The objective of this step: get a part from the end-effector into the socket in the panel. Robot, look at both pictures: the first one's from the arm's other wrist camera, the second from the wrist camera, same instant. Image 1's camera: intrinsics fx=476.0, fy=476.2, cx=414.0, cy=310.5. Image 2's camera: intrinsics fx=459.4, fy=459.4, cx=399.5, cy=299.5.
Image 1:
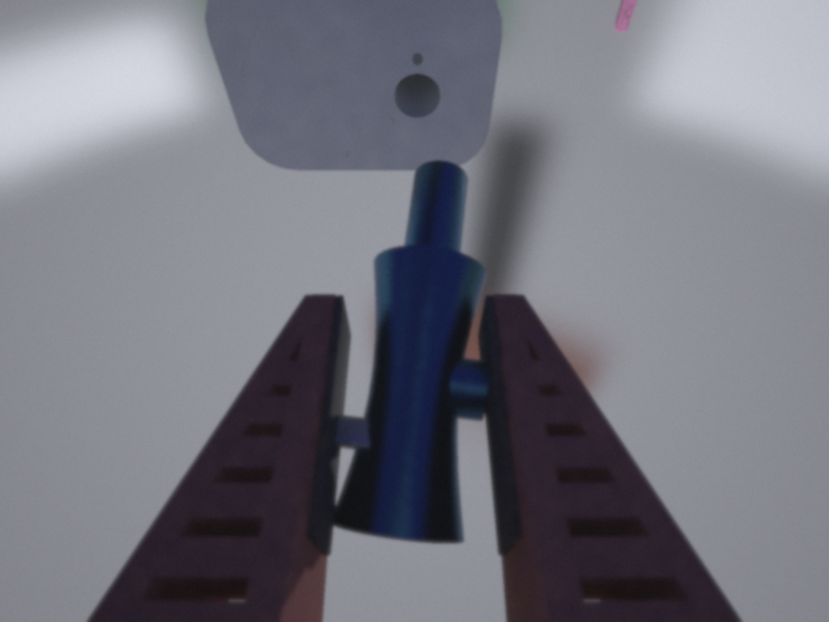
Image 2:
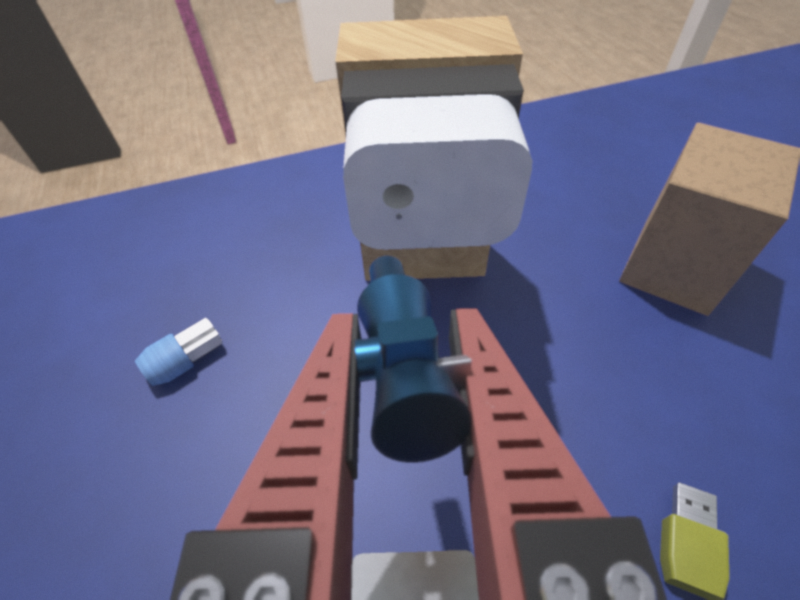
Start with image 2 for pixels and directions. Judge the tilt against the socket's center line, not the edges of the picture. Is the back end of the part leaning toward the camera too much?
Yes
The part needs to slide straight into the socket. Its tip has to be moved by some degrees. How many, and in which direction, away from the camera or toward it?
17 degrees, toward the camera.
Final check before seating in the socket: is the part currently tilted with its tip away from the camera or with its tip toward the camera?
It is tilted with its tip 17° away from the camera.
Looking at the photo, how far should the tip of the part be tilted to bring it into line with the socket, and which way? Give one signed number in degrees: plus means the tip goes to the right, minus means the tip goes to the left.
7°
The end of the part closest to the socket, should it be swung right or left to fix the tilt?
It should be swung right.
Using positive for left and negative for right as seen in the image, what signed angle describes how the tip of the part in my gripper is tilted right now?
7°
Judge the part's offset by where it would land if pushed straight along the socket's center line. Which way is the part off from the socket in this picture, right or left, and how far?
Left, 3.8 mm
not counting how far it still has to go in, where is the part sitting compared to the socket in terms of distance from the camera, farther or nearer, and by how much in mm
farther, 2.0 mm
